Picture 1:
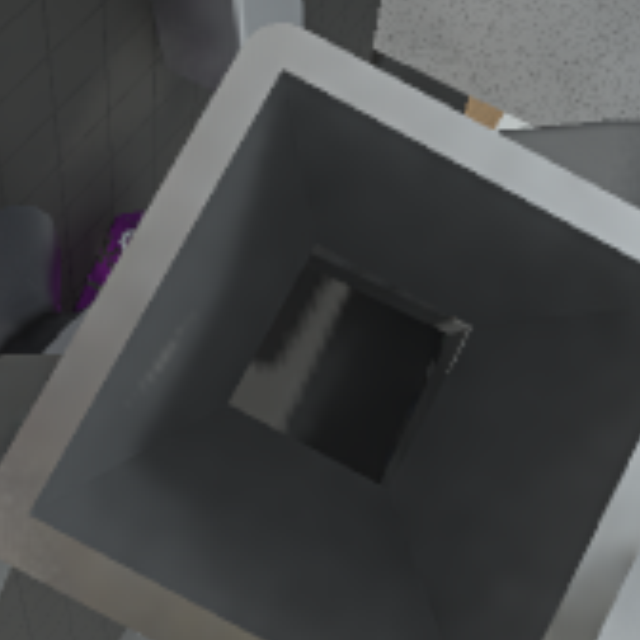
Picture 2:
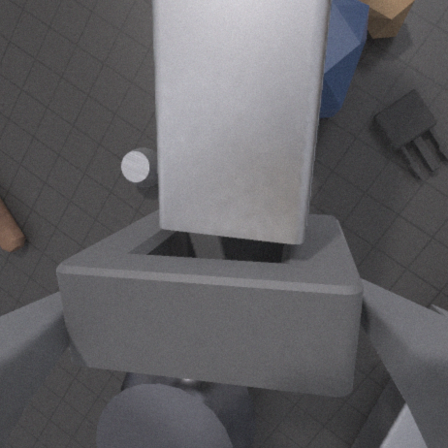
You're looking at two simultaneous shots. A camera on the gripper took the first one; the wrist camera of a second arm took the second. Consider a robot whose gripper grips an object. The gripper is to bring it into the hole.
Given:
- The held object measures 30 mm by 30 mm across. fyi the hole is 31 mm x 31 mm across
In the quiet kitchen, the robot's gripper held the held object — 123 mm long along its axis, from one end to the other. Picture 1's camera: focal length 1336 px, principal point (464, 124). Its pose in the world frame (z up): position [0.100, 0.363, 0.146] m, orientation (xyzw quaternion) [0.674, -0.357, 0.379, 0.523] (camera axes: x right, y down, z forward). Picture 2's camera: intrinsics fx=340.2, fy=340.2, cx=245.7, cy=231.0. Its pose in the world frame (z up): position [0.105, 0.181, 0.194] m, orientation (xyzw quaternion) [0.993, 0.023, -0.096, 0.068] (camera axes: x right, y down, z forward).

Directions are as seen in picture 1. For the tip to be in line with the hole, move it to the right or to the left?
left
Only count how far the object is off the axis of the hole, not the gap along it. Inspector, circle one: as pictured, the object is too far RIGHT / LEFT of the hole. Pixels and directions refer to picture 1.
Right
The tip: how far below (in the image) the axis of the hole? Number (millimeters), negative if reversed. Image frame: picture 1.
-3.4
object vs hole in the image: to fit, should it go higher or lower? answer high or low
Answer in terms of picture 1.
low
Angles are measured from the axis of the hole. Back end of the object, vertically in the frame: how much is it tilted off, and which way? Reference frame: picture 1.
1.9°, up
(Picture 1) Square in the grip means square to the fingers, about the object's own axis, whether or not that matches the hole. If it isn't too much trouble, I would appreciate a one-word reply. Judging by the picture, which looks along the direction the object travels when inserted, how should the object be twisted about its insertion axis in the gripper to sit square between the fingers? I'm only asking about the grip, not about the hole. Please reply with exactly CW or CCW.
CCW
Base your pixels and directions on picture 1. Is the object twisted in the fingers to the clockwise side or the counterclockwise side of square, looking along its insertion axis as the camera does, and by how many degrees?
the clockwise side, 28.2 degrees
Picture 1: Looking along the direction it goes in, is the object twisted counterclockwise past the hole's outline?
No.
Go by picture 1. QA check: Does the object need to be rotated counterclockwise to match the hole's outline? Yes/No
Yes
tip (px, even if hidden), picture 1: (351, 364)
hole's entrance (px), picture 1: (307, 386)
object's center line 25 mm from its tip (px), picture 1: (354, 368)
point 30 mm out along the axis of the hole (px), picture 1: (291, 402)
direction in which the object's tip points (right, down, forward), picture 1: [-0.09, 0.16, 0.98]
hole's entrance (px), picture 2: (223, 234)
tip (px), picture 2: (243, 216)
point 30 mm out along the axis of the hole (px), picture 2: (221, 110)
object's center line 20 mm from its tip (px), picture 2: (247, 128)
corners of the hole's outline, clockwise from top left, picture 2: (139, 251), (185, 217), (287, 221), (280, 259)
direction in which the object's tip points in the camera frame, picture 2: [-0.05, 0.95, 0.32]
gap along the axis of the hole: 6.0 mm
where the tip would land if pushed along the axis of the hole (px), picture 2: (243, 240)
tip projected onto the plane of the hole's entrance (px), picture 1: (353, 362)
